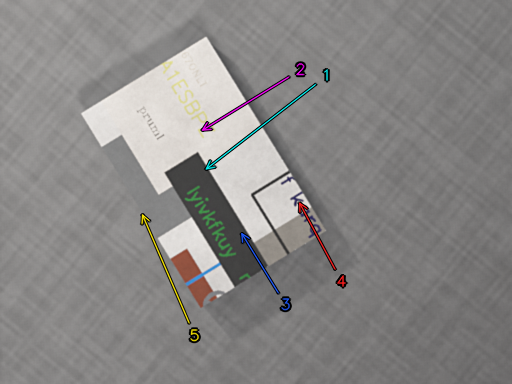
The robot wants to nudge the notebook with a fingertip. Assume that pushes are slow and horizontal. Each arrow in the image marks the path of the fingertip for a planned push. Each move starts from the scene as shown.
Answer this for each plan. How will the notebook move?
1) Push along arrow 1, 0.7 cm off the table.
It slides along with almost no turn.
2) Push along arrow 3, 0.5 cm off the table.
It slides along with almost no turn.
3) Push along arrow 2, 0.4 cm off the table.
It slides, and turns counterclockwise by about 15° (seen from above).
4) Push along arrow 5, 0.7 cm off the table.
It slides along with almost no turn.
